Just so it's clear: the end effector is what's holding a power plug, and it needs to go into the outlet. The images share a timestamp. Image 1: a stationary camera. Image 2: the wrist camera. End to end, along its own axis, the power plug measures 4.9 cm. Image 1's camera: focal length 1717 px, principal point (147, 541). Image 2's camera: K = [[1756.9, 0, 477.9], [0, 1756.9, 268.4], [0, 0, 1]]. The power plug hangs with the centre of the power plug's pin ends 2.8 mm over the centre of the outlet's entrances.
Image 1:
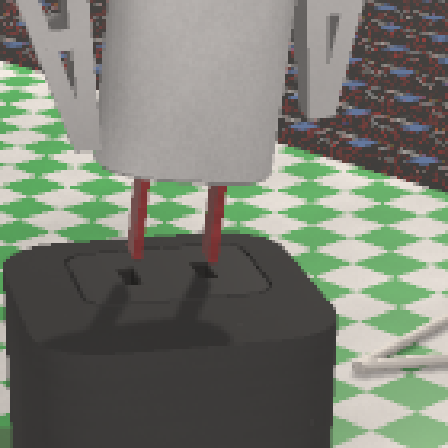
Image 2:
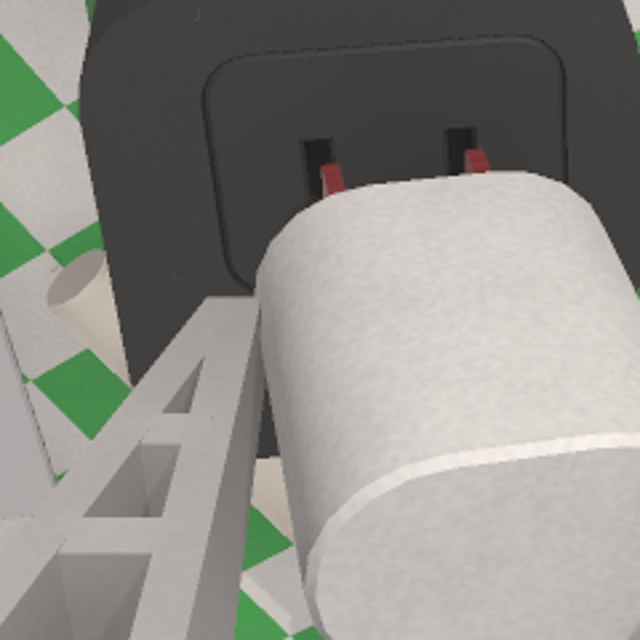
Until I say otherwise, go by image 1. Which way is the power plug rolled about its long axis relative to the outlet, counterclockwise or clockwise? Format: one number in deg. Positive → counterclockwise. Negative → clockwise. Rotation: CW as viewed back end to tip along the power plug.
-2
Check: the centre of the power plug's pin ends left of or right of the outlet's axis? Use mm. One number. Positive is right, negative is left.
0.8
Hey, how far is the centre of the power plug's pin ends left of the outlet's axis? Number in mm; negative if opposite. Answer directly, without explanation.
-0.8
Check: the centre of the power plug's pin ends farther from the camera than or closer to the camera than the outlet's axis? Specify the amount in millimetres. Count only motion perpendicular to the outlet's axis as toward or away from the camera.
farther, 0.4 mm
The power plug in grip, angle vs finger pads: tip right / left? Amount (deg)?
left, 12°
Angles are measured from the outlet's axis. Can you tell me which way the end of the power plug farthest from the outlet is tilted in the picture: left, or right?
Right
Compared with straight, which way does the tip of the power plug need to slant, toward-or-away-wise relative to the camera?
Away from the camera
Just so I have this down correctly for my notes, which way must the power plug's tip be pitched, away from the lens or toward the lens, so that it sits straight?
Away
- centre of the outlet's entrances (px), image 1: (166, 273)
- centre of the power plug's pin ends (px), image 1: (171, 256)
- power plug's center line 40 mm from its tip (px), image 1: (200, 9)
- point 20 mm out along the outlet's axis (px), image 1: (166, 155)
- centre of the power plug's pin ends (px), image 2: (402, 185)
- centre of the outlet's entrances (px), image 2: (391, 171)
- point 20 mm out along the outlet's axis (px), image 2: (403, 301)
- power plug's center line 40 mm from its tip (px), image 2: (498, 476)
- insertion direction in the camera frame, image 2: [-0.09, -0.57, 0.82]
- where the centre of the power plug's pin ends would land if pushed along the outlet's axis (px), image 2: (400, 168)
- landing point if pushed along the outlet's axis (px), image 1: (171, 272)
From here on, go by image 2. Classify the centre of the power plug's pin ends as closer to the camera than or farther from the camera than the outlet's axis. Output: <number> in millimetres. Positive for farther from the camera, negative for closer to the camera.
-0.1
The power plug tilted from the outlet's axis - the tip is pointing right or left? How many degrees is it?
left, 7°
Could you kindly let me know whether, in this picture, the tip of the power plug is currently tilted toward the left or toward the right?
The tip is tilted toward the left.
